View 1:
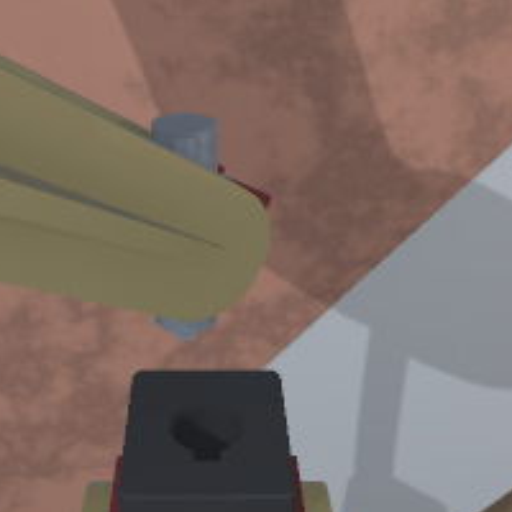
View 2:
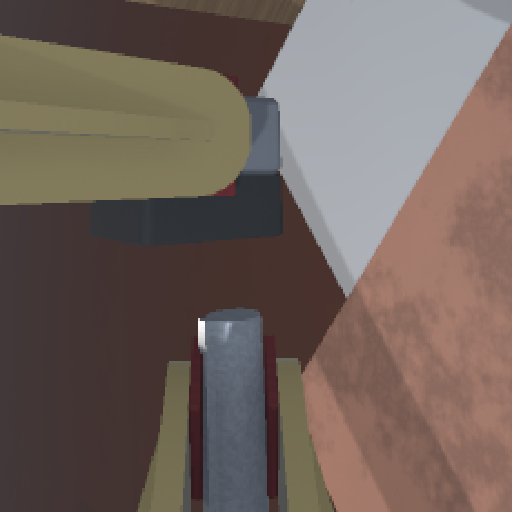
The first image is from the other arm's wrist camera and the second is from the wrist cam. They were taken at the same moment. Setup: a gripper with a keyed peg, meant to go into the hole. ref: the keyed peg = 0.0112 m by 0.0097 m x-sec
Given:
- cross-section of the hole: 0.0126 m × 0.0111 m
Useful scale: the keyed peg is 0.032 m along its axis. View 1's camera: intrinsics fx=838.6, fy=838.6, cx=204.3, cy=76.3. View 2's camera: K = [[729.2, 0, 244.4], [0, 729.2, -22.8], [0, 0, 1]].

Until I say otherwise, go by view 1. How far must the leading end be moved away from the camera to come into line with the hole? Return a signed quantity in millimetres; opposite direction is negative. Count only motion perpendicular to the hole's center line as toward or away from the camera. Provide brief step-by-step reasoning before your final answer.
View 1: leading end at (186, 316), hole at (206, 425)
View 2: leading end at (233, 314), hole at (184, 235)
Let g be the gap along the axis, d the offset away from view 1's camera, and s the offset to the right in view 1
s ≈ -3.0 mm
In view 1 it looks 15.6 mm out along the axis: 0.76 g + 0.64 d + 0.01 s = 15.6
In view 2 it looks 8.7 mm across the axis (right is positive): 0.89 d - 0.46 s = 8.7
Solving: g = 13.6 mm, d = 8.2 mm
So: -8.2
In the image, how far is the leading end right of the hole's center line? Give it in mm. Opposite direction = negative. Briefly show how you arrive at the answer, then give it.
Leading end at (186, 316), hole at (206, 425)
Gap along the axis ≈ 13.5 mm
Pushed straight in, it lands at (186, 390)
Its miss has a component of 19.3 px left
Scale that way ≈ 6.45 px/mm
Offset = 19.3 / 6.45 = 3.0 mm
So: -3.0
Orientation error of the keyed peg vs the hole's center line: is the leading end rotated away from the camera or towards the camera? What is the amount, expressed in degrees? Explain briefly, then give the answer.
Leading end at (186, 316)
30 mm back along its center line: (184, 133)
If it were straight, that would be at (183, 136)
The difference has a component of 2.7 px away from the camera
At about 2.53 px/mm, that's 2.7 / 2.53 = 1.1 mm
Its rear end leans asin(1.1 / 30) = 2° that way, so its leading end points towards the camera
So: towards, 2 degrees
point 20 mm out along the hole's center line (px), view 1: (206, 310)
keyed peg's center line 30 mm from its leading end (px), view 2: (240, 508)
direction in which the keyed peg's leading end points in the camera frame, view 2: [-0.04, -0.97, 0.23]
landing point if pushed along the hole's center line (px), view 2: (232, 234)
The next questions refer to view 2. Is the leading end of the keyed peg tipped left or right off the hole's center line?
left
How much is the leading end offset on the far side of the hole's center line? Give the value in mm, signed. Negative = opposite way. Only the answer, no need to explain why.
+1.4
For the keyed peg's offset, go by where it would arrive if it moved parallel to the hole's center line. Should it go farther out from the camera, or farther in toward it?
Farther in toward the camera, 1.4 mm.
